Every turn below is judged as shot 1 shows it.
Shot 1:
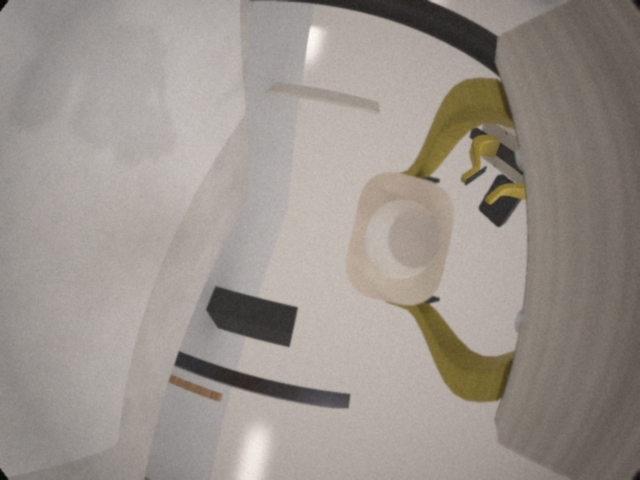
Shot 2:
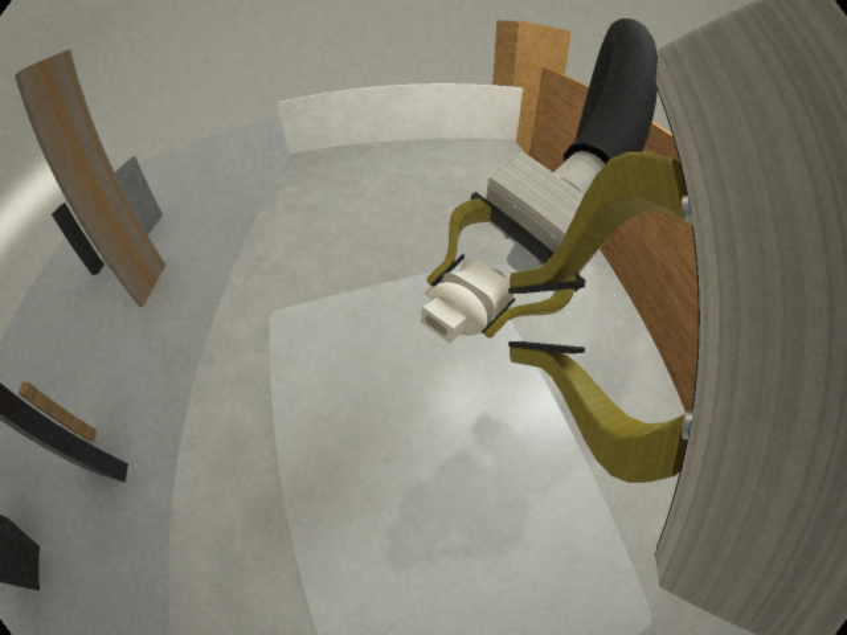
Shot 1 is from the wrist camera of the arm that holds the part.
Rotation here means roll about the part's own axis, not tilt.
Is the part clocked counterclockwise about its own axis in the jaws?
No
